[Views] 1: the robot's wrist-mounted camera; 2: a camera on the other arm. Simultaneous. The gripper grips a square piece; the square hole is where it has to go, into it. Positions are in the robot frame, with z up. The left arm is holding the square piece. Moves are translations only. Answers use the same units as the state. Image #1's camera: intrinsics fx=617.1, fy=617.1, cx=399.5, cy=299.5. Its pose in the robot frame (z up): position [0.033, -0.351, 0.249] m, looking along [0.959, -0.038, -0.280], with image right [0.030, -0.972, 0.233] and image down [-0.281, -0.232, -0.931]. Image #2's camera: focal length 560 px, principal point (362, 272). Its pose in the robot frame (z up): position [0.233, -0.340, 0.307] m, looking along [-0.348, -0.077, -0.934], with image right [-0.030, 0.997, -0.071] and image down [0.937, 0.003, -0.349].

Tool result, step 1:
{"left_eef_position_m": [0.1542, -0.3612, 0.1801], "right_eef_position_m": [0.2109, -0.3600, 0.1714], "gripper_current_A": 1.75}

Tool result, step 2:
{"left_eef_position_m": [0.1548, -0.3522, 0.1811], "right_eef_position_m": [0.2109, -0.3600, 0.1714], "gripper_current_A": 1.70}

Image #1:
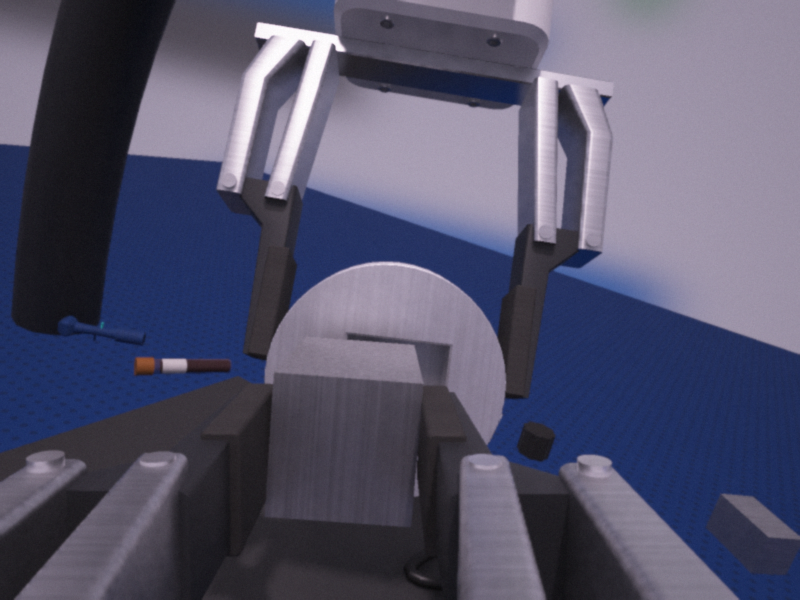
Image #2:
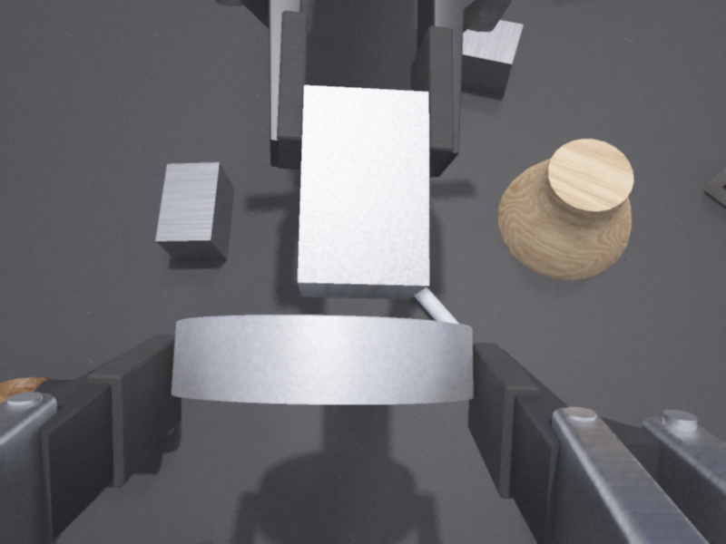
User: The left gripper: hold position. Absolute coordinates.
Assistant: [0.1548, -0.3522, 0.1811]
